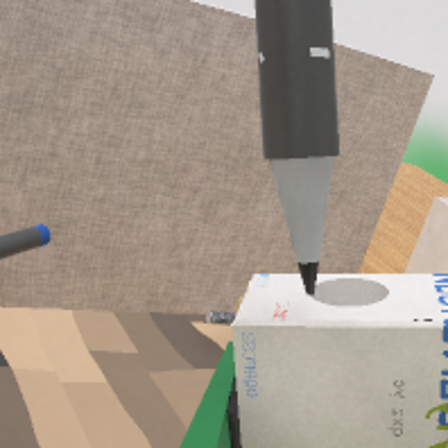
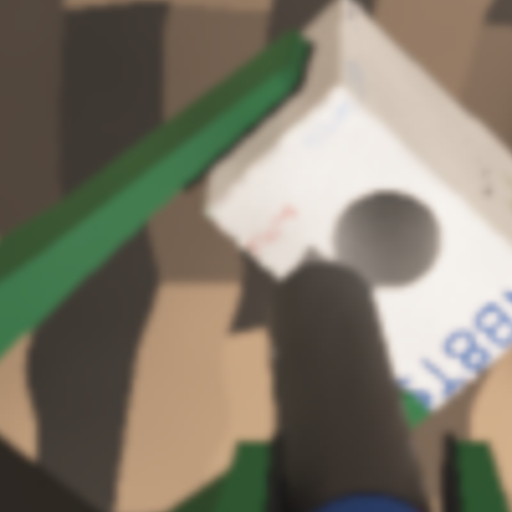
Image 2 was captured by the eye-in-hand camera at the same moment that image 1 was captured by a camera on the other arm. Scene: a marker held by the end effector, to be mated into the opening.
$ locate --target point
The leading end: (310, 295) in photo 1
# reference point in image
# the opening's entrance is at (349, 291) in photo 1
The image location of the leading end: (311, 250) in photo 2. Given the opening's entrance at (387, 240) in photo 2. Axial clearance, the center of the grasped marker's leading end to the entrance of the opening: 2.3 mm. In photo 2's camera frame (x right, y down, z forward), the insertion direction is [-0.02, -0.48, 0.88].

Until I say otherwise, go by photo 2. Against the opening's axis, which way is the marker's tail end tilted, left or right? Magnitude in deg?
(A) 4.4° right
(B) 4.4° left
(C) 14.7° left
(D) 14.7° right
A

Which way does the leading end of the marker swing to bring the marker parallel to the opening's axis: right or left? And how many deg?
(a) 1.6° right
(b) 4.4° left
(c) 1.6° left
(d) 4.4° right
d

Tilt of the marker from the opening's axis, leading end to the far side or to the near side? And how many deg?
far side, 9.1°

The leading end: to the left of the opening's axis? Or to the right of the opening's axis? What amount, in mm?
left, 11 mm

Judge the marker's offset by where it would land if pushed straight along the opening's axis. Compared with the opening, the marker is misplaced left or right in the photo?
Left
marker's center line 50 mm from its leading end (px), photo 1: (294, 26)
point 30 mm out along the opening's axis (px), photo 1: (348, 141)
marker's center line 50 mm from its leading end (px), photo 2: (334, 387)
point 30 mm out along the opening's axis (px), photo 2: (390, 348)
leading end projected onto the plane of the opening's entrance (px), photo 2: (312, 243)
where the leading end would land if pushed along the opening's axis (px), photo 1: (310, 306)
